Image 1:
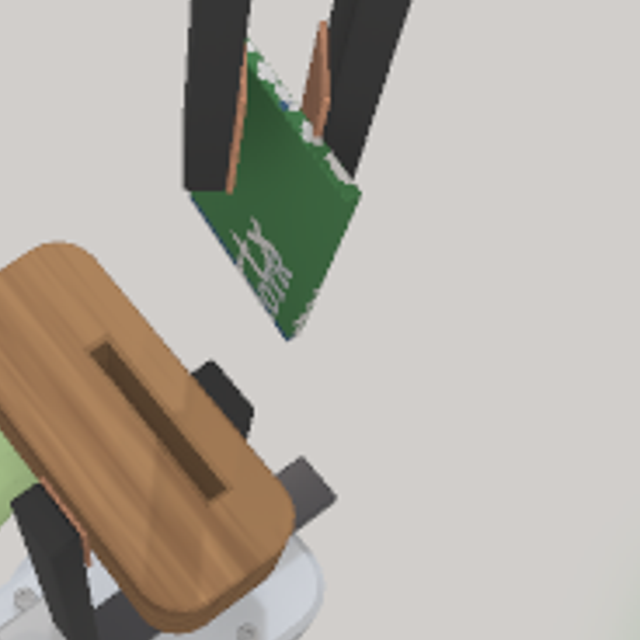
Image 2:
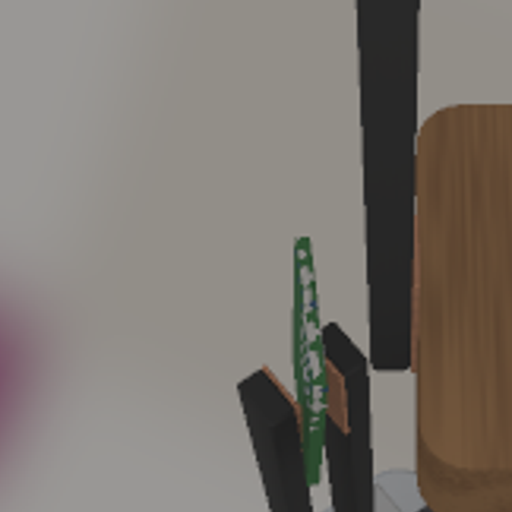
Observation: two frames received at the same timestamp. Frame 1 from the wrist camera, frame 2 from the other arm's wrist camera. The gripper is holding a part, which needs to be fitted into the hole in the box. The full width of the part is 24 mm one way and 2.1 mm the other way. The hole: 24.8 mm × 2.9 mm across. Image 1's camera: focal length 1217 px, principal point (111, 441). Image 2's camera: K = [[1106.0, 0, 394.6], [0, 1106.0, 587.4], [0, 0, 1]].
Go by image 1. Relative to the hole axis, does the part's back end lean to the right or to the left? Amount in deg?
4° right
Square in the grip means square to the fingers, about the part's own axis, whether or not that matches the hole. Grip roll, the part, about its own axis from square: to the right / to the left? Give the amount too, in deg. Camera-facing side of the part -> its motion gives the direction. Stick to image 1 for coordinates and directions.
31° right
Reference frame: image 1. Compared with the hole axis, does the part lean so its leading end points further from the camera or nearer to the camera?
nearer
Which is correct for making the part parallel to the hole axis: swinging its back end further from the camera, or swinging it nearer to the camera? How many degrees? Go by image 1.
4° nearer
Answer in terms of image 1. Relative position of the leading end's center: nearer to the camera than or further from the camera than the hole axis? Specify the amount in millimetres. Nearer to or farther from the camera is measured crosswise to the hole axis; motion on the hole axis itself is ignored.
21.7 mm further
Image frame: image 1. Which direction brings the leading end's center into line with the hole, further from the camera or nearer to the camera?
nearer
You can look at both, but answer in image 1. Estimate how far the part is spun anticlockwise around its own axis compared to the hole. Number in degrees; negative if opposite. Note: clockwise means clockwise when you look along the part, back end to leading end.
-7
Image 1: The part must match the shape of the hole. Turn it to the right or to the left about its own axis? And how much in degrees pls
7° right
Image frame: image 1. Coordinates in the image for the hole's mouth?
(156, 417)
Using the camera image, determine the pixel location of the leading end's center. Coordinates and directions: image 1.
(243, 265)
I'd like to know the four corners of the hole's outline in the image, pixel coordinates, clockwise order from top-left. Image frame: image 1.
(88, 351), (106, 338), (227, 486), (208, 500)
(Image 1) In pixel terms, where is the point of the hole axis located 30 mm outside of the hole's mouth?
(160, 316)
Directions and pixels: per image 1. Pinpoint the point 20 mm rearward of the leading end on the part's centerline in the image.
(271, 176)
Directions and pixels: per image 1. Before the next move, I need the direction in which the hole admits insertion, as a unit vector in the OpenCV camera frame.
[0.02, 0.32, 0.95]
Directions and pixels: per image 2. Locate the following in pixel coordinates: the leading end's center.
(311, 309)
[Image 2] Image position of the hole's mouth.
(469, 367)
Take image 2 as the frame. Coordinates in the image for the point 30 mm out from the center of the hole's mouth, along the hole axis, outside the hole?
(457, 464)
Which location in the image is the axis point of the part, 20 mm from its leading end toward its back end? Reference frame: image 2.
(307, 382)
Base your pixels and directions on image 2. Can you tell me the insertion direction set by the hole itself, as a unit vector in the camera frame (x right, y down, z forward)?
[0.00, -0.33, -0.94]
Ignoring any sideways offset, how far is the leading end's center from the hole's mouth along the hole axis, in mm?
1.0 mm
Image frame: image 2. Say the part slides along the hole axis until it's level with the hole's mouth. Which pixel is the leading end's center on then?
(310, 305)
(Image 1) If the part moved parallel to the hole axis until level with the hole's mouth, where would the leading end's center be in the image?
(242, 269)
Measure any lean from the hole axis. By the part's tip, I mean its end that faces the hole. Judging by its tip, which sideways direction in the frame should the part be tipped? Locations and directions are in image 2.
Left
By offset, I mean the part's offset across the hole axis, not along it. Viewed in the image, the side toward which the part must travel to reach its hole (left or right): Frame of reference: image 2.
Right
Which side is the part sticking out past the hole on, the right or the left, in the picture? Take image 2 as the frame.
left
